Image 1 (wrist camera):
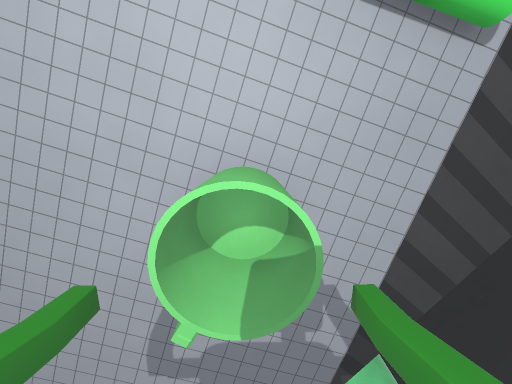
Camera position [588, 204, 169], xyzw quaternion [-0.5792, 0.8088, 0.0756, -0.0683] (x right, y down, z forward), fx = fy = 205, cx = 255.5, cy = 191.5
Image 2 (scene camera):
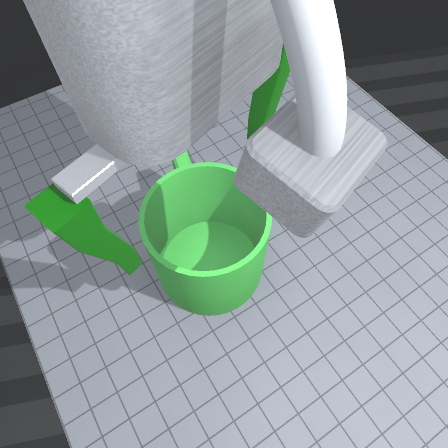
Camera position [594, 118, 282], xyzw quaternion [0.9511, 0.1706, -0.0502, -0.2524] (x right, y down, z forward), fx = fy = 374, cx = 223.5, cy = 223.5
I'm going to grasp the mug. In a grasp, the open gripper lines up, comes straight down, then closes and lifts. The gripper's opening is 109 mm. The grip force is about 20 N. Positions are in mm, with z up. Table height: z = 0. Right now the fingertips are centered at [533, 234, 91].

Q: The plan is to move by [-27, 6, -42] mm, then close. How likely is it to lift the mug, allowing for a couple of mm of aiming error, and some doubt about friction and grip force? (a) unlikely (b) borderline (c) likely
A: c
